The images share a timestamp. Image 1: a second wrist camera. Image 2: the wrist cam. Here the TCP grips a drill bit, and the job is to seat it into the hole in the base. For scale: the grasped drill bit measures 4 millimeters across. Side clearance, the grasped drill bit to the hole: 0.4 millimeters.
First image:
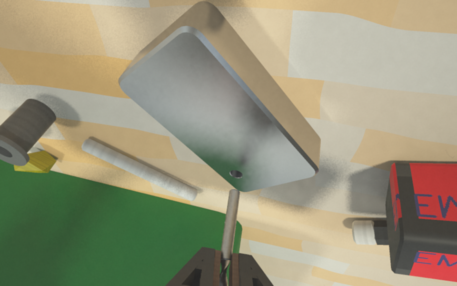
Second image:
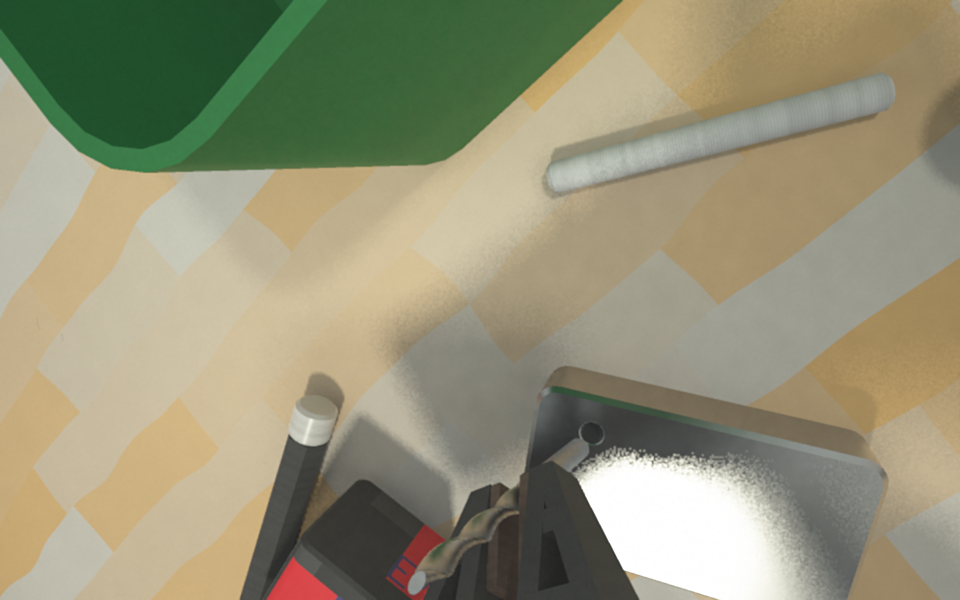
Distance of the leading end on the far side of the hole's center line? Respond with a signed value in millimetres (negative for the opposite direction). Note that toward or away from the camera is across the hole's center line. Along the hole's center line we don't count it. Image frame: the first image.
1

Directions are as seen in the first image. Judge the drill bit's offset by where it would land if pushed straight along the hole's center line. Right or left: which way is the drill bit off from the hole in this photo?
It's off to the right.

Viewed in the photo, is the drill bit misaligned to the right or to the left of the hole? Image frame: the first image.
Right

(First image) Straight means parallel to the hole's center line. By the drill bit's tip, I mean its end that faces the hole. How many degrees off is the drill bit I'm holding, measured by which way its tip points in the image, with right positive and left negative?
-7°

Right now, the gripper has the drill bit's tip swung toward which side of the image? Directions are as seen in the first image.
Left

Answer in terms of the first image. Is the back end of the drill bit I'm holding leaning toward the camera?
No.
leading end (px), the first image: [234, 190]
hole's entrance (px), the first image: [236, 174]
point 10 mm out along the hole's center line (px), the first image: [229, 196]
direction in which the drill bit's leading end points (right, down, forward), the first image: [0.14, -0.88, 0.46]
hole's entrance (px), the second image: [591, 433]
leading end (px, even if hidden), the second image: [580, 447]
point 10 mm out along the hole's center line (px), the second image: [584, 455]
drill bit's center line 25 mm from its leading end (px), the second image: [522, 495]
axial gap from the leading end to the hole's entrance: 7 mm
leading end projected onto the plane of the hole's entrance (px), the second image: [585, 433]
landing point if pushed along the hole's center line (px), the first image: [239, 175]

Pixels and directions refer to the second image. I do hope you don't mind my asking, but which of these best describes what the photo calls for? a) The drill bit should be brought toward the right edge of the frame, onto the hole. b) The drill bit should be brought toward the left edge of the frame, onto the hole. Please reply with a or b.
a

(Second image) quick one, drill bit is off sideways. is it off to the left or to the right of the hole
to the left
